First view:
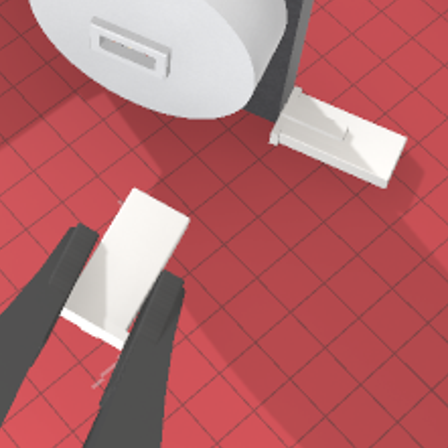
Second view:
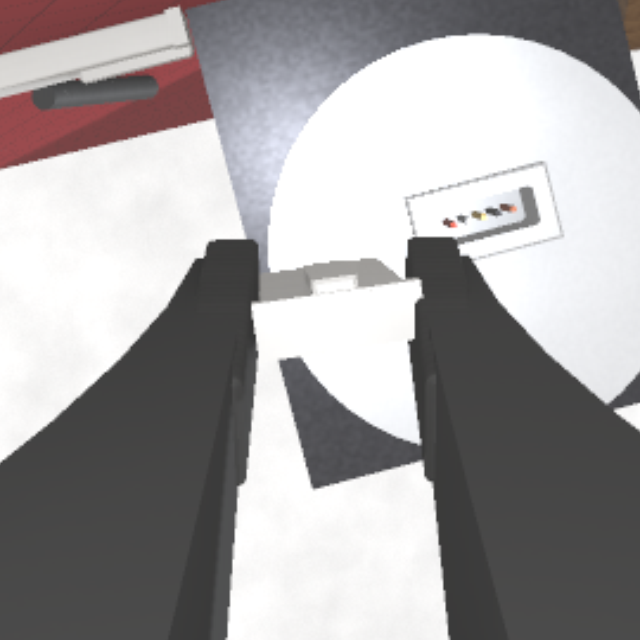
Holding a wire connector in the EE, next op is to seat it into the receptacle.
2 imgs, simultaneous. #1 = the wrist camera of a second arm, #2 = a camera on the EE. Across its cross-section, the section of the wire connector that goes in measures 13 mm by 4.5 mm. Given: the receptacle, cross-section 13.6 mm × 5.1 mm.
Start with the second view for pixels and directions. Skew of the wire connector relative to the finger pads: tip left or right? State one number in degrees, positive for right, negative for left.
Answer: -4
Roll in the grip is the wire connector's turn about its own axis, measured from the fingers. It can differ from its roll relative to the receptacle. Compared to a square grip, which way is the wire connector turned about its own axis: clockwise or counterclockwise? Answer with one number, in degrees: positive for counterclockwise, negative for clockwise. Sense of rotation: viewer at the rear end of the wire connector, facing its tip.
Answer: +7
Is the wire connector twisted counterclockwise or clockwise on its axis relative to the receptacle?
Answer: clockwise
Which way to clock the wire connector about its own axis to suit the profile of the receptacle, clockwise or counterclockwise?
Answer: counterclockwise
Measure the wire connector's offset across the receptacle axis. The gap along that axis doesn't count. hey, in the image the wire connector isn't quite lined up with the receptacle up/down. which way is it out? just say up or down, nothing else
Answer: down
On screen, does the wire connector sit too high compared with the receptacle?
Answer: No
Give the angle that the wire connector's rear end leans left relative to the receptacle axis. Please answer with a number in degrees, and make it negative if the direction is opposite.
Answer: -2
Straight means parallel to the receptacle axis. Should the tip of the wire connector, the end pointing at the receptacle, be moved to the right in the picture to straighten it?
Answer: Yes
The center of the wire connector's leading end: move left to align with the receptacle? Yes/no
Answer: no
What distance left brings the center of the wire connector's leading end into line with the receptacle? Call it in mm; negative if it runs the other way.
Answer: -21.6
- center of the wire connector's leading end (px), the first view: (160, 206)
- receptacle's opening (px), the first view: (127, 52)
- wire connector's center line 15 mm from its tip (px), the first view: (125, 266)
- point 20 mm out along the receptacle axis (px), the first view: (84, 124)
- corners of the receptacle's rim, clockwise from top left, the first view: (99, 34), (155, 58), (155, 71), (99, 47)
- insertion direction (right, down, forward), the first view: [0.45, -0.74, 0.50]
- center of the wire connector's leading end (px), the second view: (319, 286)
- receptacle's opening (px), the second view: (485, 217)
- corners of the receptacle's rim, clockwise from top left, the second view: (428, 211), (531, 184), (541, 223), (438, 250)
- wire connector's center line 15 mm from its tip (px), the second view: (329, 302)
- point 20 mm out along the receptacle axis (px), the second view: (509, 225)
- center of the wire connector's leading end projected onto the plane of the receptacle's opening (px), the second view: (315, 264)
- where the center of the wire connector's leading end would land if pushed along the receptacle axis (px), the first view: (221, 92)
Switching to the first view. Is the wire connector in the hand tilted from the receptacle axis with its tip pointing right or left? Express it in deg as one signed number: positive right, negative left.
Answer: +2
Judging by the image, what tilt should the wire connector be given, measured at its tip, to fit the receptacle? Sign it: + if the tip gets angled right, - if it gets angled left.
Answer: -2°
